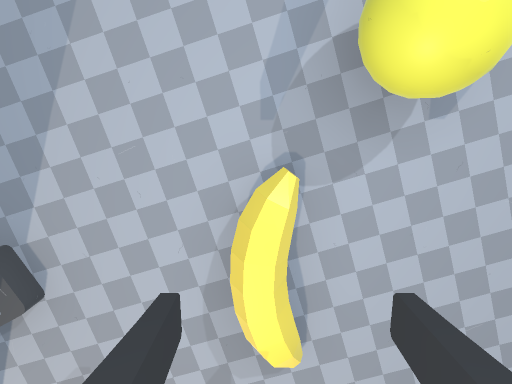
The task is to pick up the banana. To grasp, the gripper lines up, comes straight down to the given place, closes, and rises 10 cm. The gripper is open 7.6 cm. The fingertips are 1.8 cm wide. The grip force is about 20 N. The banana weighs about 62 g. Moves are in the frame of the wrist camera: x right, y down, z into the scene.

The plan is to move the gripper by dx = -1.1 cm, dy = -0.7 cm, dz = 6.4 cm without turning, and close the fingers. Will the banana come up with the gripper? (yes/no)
yes
